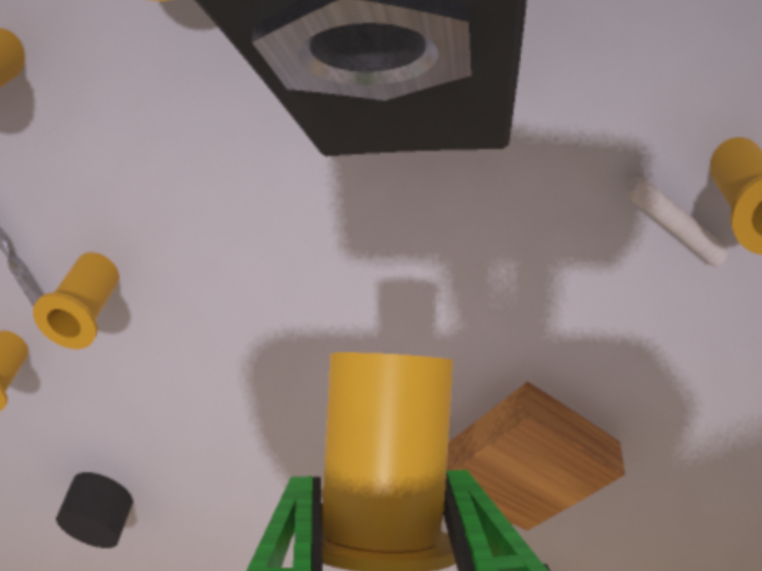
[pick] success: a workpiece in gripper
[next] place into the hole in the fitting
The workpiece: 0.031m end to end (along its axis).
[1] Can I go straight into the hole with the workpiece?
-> Not yet. Swing the workpiece's back end 3° right, pivoting on its tip. Move the workpiece 3 mm left. Then slide it straight in.
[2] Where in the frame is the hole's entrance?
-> (368, 56)
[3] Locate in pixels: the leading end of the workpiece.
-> (391, 356)
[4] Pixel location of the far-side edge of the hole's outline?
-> (369, 80)
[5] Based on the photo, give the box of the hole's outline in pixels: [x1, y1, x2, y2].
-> [309, 28, 426, 80]
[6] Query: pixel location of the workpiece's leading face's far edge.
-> (390, 359)
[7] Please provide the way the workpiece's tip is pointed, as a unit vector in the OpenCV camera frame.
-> [0.05, -1.00, -0.06]
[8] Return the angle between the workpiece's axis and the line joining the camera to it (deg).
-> 88°
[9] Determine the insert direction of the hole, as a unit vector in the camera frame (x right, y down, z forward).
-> [-0.01, -1.00, -0.09]
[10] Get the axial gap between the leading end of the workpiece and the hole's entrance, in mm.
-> 51 mm
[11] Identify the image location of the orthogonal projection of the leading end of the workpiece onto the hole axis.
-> (373, 356)
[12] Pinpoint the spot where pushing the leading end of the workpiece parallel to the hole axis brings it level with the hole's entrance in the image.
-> (385, 57)
